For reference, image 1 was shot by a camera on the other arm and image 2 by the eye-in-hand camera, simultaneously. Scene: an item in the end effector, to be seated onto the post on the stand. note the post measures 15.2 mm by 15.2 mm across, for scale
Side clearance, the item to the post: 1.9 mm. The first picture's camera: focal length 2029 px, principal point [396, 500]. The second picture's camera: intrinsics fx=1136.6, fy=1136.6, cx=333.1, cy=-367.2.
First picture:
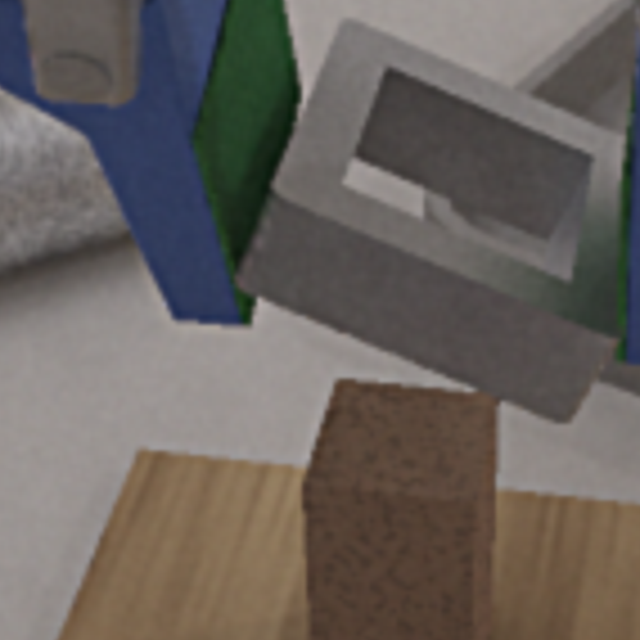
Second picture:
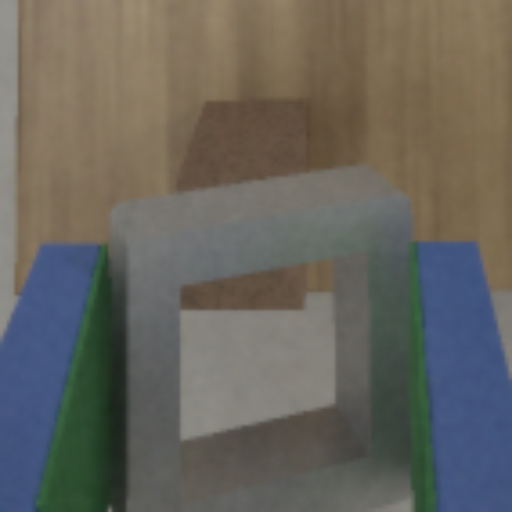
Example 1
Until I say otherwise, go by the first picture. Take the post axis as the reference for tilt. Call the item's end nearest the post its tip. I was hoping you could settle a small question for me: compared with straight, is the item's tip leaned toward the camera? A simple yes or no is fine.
No

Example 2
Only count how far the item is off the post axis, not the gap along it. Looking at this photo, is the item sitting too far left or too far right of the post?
It's sitting too far right.

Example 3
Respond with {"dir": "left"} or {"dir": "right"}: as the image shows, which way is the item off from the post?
{"dir": "right"}

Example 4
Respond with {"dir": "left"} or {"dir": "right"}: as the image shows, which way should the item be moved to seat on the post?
{"dir": "left"}

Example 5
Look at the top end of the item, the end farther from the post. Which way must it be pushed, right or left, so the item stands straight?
Left
